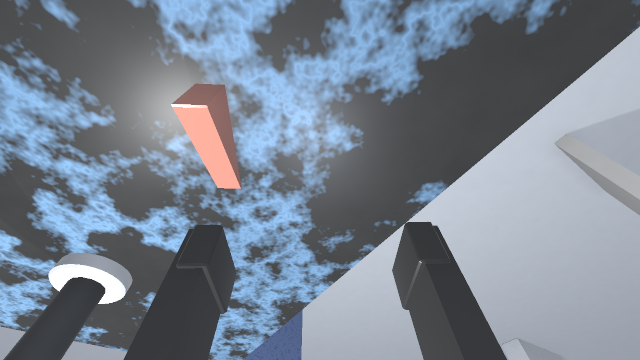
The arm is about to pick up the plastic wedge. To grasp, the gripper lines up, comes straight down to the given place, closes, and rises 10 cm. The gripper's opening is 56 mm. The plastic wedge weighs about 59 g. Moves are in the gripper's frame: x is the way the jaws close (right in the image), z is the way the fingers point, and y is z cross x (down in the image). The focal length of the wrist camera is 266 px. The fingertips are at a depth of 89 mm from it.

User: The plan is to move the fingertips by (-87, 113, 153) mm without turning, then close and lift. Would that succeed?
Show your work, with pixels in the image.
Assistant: Open fingertips: (203, 204) and (257, 204)
Their height above the table: 16 mm
Way in: clear.
Between the pads: nothing. They close 13 mm short of it.
Answer: No.

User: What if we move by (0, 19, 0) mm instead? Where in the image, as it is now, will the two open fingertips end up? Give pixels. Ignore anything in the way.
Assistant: (240, 283) and (388, 280)

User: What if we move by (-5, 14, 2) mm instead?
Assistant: (226, 270) and (376, 268)

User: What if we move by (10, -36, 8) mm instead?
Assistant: (250, 142) and (448, 140)
